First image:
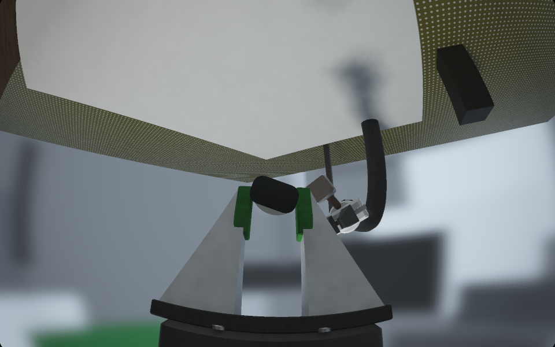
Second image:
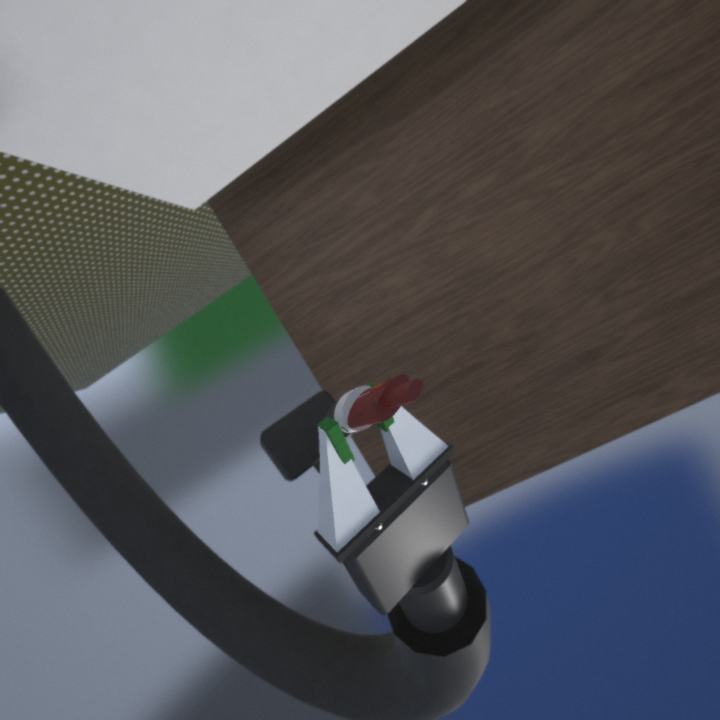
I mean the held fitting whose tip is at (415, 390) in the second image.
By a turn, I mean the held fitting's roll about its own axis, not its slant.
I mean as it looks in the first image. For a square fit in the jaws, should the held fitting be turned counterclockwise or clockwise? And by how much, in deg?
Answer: Counterclockwise, 18°
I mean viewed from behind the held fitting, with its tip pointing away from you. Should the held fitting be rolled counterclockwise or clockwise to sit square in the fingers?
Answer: Counterclockwise
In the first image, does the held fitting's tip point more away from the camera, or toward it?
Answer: Away
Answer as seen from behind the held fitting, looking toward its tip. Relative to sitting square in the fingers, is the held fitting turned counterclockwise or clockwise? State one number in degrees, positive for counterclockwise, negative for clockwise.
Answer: -18
